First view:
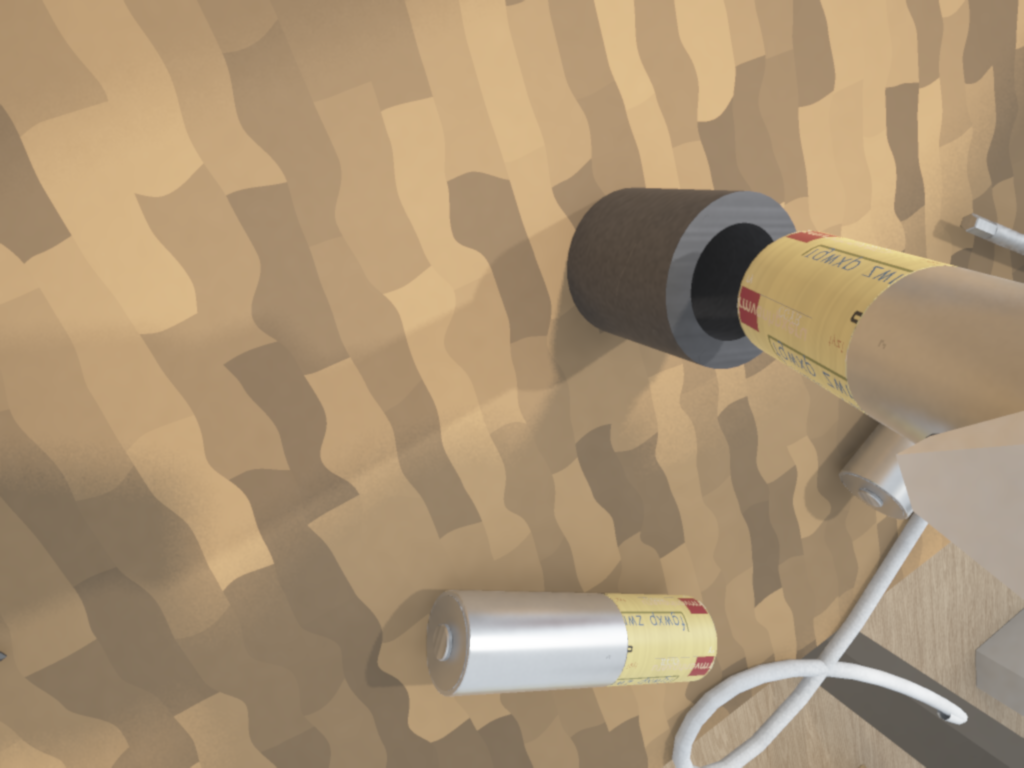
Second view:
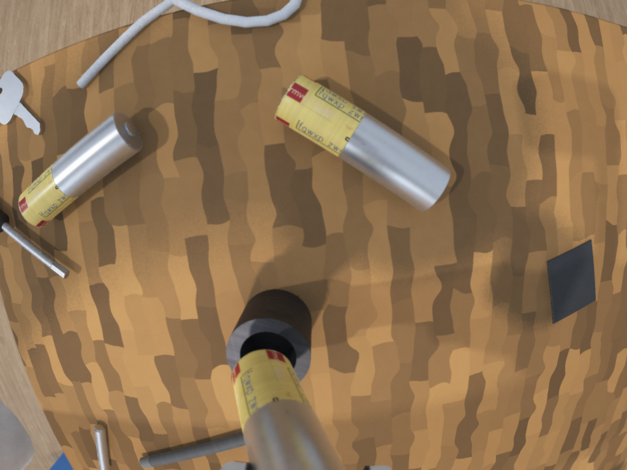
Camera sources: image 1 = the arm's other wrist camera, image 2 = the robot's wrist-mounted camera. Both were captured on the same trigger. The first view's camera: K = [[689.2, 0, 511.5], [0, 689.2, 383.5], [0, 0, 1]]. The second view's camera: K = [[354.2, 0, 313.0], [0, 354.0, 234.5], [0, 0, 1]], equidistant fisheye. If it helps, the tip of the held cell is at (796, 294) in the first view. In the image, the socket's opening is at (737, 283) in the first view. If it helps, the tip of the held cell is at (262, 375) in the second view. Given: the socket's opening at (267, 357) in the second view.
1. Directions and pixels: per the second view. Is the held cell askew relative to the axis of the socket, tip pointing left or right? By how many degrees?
Left, 17°
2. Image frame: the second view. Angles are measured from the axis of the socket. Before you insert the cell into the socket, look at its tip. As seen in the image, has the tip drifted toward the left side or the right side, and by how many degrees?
The left side, 17 degrees
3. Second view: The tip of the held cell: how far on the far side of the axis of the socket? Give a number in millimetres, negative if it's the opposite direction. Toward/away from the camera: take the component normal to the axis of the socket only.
-0.1
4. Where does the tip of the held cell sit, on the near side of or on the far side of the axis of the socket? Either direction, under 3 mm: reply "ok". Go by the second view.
ok
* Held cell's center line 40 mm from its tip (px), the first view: (992, 377)
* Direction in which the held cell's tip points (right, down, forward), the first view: [-0.16, -0.35, 0.92]
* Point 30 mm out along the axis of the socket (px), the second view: (256, 404)
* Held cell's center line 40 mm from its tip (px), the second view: (291, 456)
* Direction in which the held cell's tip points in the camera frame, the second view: [-0.29, -0.17, 0.94]
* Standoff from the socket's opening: 13.3 mm
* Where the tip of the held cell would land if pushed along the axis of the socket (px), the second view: (267, 356)
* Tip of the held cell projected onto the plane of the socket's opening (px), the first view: (737, 283)
